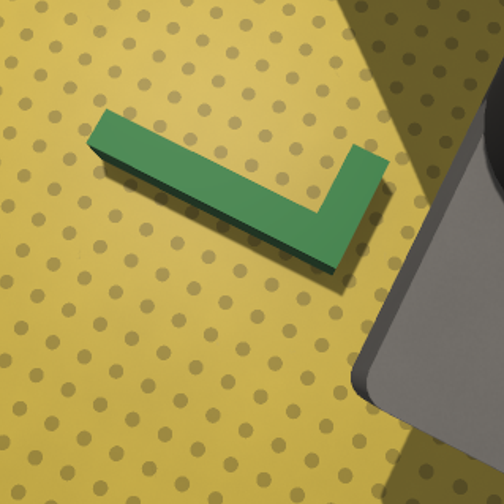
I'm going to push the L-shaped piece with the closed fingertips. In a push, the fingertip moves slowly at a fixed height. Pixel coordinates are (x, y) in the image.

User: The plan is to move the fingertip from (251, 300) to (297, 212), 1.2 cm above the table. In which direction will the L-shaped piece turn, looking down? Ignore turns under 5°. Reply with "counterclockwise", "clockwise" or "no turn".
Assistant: counterclockwise
